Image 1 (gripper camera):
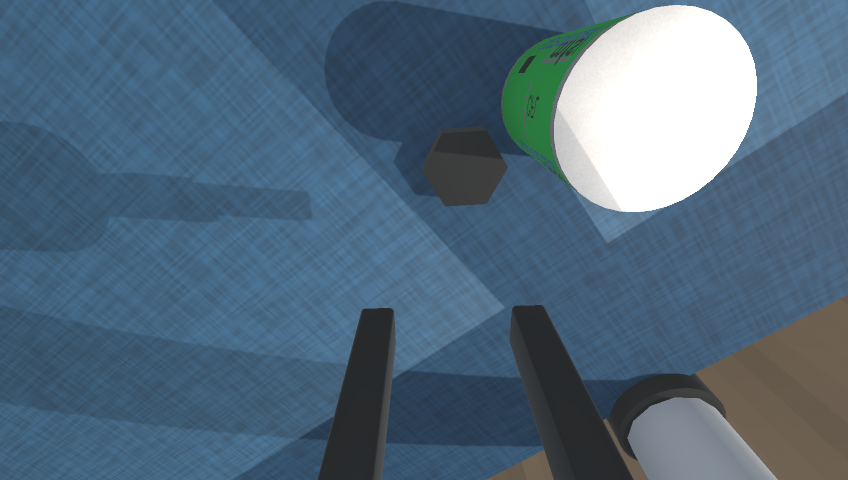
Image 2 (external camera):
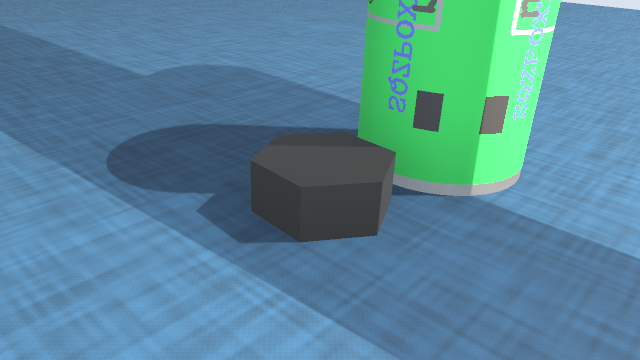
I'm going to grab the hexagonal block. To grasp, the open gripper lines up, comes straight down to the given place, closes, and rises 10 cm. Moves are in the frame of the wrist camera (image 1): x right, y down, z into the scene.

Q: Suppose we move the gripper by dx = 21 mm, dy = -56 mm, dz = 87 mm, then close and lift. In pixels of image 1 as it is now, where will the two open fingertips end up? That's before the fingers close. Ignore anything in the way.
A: (437, 209) and (512, 207)

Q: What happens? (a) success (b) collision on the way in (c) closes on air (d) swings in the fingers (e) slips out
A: c

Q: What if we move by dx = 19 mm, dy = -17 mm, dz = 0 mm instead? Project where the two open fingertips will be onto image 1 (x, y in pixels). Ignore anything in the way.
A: (440, 286) and (555, 284)

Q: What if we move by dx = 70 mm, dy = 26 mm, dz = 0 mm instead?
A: (562, 389) and (677, 387)
